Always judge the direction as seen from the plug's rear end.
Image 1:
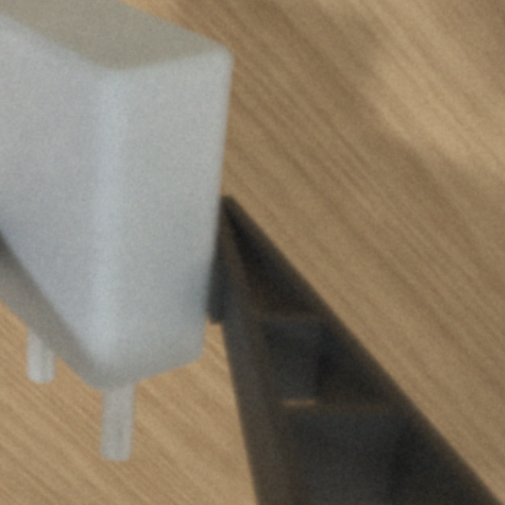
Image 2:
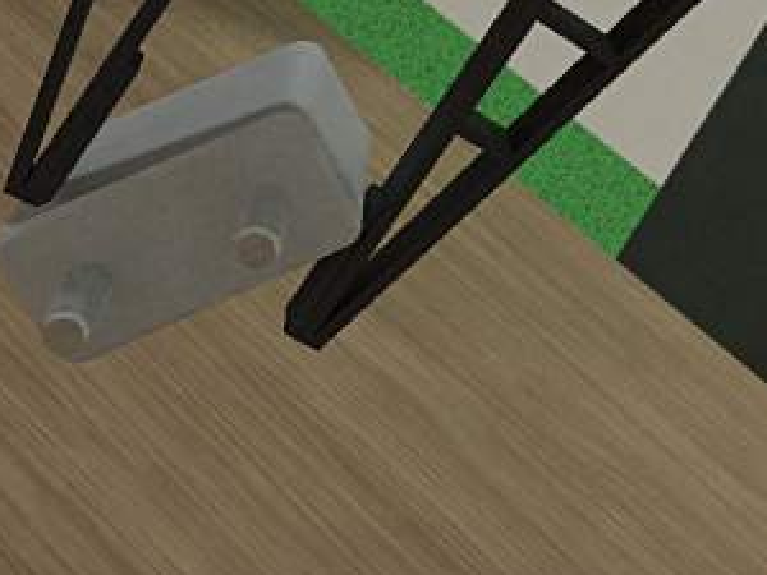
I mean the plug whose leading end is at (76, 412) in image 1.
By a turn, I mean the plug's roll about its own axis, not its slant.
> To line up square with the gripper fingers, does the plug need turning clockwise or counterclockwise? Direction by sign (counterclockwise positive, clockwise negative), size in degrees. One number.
-31
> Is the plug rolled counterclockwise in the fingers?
yes
